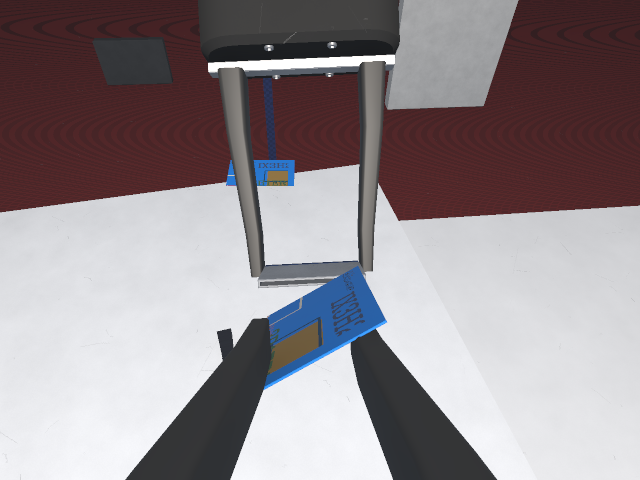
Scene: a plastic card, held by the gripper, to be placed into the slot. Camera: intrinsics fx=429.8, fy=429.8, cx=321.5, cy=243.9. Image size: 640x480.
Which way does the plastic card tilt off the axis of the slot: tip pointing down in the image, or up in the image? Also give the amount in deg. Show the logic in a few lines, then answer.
Tip at (312, 291)
50 mm back along its center line: (312, 324)
If it were straight, that would be at (312, 324)
The difference has a component of 0.0 px down in the image
At about 2.39 px/mm, that's 0.0 / 2.39 = 0.0 mm
Its tail end leans asin(0.0 / 50) = 0° that way
=> 0 degrees
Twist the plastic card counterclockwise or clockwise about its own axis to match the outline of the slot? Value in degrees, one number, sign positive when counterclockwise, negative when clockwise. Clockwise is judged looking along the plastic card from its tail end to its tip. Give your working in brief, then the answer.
Across its tip, its midline runs from (269, 315) to (355, 267)
Matched to the slot, that would run from (262, 294) to (362, 289)
So it's rolled about 27° counterclockwise
=> -27
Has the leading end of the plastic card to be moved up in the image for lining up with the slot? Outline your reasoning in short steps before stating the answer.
Tip at (312, 291), slot at (312, 281)
Gap along the axis ≈ 8.0 mm
Pushed straight in, it lands at (312, 287)
Its miss has a component of 6.5 px down in the image
Scale that way ≈ 1.82 px/mm
Offset = 6.5 / 1.82 = 3.6 mm
=> Yes
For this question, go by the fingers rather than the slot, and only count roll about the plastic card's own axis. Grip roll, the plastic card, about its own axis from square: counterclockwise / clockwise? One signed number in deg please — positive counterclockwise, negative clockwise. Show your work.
Across its tip, its midline runs from (269, 315) to (355, 267)
Square in the fingers, that would run from (262, 294) to (362, 289)
So it's rolled about 27° counterclockwise
=> 27
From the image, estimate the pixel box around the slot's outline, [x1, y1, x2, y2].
[260, 276, 363, 286]
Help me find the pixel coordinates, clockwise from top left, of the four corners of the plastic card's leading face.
(269, 315), (355, 266), (356, 268), (270, 316)
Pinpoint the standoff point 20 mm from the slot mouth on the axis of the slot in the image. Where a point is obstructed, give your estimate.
(311, 291)
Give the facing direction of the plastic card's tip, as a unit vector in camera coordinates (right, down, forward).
[-0.02, -0.15, 0.99]
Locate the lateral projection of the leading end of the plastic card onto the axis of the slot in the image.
(312, 285)
